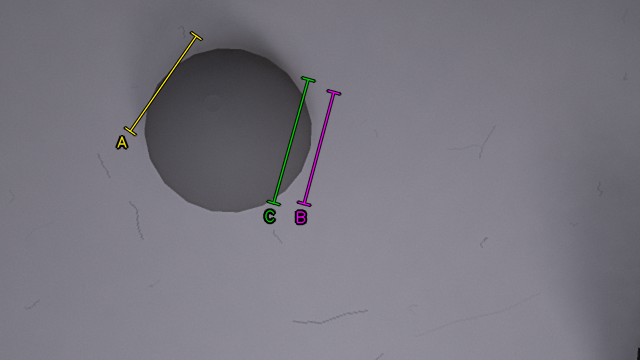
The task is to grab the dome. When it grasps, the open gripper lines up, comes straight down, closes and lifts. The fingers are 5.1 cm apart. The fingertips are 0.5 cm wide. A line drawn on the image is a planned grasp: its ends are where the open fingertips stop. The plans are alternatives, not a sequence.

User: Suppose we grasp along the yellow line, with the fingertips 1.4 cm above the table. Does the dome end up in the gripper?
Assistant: No.

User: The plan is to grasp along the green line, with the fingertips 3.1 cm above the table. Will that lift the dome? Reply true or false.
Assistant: false
